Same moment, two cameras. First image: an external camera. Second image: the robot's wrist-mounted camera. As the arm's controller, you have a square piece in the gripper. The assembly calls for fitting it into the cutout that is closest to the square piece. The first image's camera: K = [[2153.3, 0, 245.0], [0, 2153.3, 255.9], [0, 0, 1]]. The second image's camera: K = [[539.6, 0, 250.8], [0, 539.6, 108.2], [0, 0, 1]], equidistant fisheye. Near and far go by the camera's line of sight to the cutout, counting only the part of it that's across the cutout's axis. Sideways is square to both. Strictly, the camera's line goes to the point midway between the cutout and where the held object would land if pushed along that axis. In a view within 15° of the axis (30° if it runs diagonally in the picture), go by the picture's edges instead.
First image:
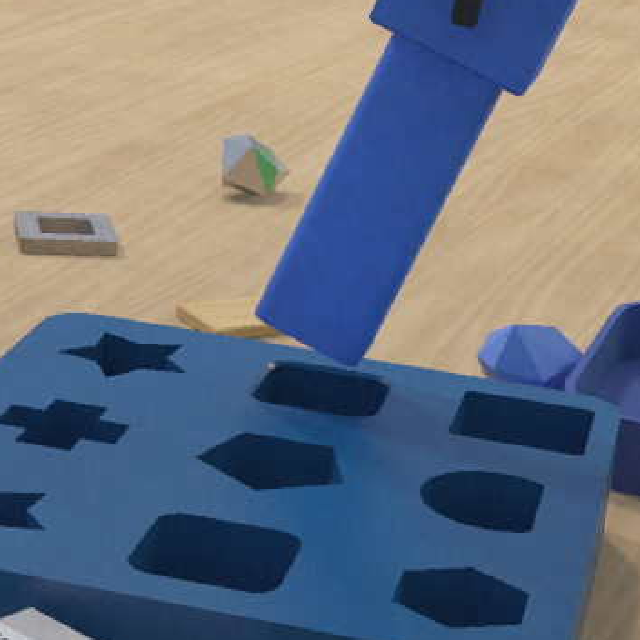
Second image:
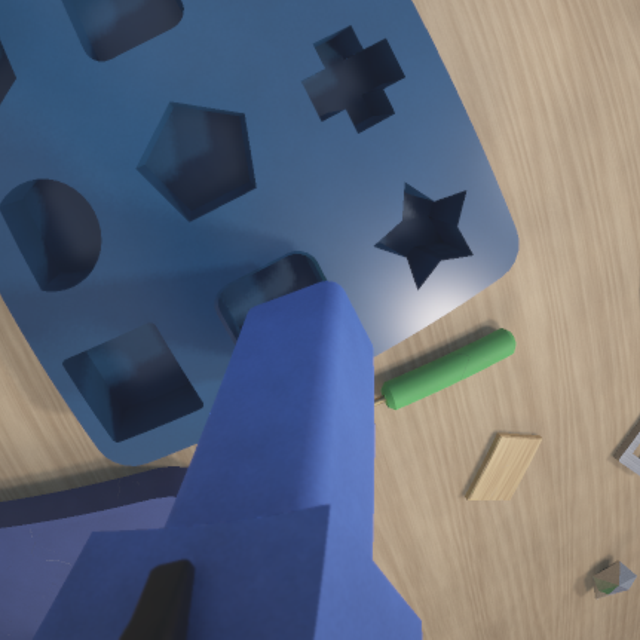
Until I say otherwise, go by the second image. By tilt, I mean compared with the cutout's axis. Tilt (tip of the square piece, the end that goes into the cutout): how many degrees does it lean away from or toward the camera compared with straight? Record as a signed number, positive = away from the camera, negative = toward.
-6°
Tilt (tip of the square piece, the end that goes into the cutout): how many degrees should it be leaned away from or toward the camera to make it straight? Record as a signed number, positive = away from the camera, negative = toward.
6°
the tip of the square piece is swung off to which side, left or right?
right
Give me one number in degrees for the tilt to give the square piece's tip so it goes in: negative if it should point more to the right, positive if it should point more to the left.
+19°
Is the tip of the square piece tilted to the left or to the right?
The tip is tilted to the right.
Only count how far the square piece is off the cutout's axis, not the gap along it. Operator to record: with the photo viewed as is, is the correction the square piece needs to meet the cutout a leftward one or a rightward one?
Leftward
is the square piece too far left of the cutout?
no
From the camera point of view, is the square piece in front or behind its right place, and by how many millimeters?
Behind, 3.6 mm
